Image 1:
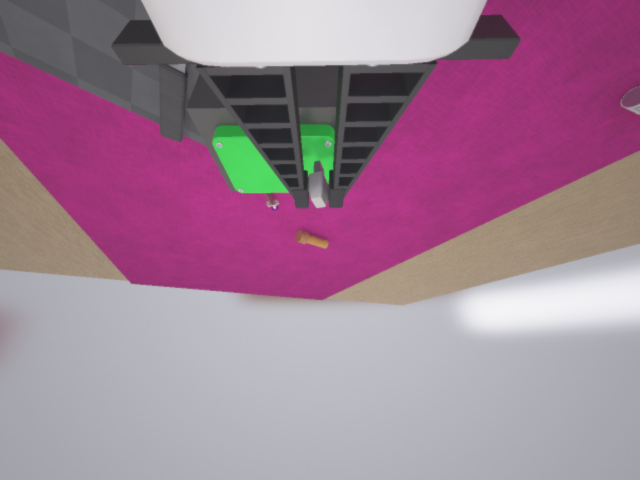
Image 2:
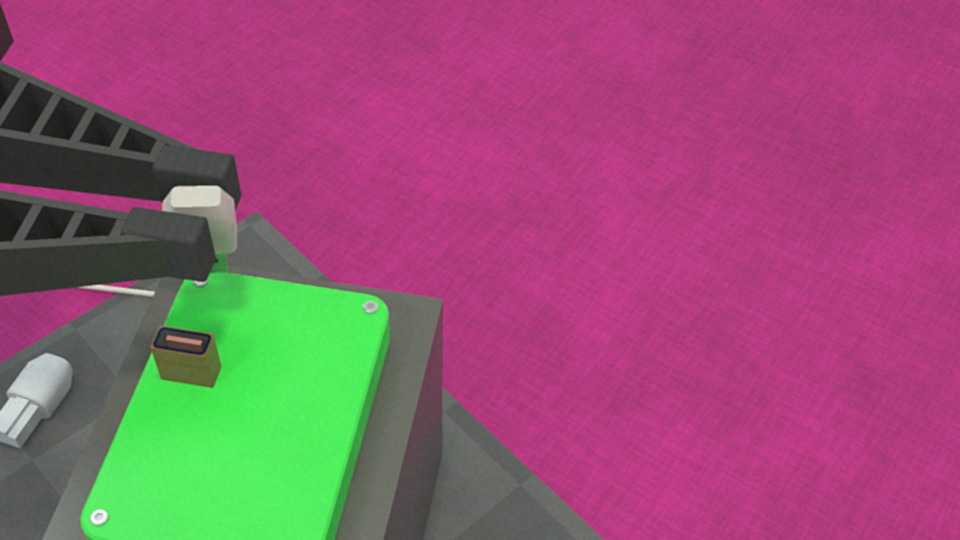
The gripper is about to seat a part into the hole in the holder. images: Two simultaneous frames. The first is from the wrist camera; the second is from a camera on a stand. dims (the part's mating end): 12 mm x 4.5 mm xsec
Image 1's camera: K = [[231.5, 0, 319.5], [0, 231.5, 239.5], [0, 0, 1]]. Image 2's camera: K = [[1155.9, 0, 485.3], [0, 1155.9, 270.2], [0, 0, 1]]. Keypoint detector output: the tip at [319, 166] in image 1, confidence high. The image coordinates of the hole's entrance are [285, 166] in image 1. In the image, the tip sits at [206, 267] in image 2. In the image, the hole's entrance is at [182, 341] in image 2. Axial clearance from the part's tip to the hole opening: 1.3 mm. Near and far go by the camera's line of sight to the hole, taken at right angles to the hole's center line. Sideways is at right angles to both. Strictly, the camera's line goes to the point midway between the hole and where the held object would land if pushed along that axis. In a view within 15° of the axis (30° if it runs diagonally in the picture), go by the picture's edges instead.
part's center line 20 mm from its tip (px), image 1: [318, 189]
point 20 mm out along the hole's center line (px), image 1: [283, 188]
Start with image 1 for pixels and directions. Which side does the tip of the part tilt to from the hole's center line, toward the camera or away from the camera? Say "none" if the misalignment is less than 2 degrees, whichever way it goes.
toward
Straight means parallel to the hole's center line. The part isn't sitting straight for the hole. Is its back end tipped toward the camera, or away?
Away
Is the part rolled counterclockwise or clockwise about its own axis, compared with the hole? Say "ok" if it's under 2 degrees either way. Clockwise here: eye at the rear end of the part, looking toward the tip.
counterclockwise
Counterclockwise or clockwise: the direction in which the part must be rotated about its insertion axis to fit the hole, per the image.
clockwise
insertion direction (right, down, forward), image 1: [-0.02, -0.89, 0.45]
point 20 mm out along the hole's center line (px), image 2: [168, 294]
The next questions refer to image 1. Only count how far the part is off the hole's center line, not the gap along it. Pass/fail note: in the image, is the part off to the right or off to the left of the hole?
Off to the right
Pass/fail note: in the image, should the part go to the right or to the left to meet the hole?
To the left
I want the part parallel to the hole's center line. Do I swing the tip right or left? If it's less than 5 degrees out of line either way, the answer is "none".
none
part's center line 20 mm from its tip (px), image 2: [199, 221]
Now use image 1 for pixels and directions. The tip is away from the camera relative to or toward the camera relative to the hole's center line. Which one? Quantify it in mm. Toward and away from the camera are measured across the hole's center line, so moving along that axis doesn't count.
toward, 3.5 mm
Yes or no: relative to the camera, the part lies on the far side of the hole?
No
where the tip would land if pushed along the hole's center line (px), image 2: [207, 270]
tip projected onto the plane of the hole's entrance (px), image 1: [319, 164]
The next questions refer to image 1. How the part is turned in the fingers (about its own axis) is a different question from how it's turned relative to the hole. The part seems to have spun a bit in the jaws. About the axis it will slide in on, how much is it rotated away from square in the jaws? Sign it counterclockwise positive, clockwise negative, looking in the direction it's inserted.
16°
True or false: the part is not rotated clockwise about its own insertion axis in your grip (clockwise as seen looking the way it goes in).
True
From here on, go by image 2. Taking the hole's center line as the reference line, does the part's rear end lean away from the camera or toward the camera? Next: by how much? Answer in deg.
toward, 4 degrees
